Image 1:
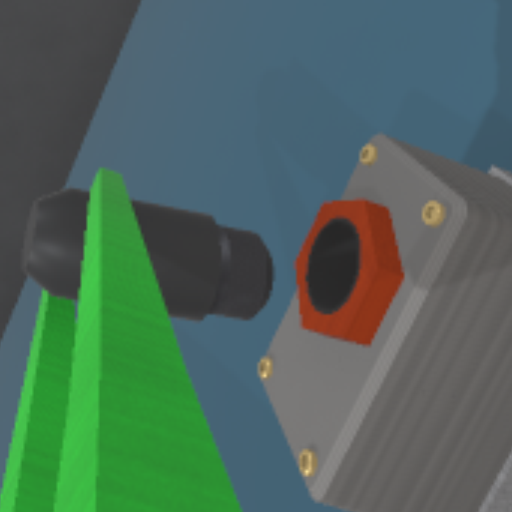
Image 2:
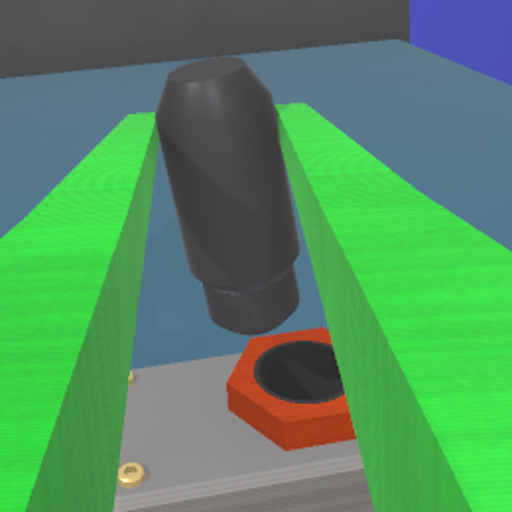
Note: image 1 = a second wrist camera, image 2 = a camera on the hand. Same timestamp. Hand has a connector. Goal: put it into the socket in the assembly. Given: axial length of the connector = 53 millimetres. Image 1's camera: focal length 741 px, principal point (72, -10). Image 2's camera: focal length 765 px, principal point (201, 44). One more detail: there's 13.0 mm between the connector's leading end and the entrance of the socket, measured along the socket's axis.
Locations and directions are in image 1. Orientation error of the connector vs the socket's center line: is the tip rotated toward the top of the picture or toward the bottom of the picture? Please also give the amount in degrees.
8° up

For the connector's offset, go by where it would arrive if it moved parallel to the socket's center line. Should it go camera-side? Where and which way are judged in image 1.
Yes.

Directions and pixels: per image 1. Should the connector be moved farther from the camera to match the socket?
No
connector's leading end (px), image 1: (260, 277)
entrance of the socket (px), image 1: (332, 264)
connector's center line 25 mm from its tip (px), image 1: (154, 257)
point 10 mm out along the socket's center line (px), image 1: (292, 250)
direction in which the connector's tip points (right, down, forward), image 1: [0.97, 0.22, 0.12]
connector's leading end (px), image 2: (256, 315)
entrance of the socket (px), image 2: (304, 370)
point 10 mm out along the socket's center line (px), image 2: (303, 326)
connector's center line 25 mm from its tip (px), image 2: (233, 204)
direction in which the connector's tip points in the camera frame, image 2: [0.20, 0.95, 0.23]
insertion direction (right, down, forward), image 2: [0.07, 0.98, 0.19]
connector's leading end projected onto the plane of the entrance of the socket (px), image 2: (259, 371)
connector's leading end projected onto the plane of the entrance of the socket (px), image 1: (312, 295)

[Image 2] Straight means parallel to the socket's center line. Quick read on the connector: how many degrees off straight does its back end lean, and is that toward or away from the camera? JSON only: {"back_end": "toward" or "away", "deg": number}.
{"back_end": "toward", "deg": 3}

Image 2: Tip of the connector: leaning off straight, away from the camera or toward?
Away
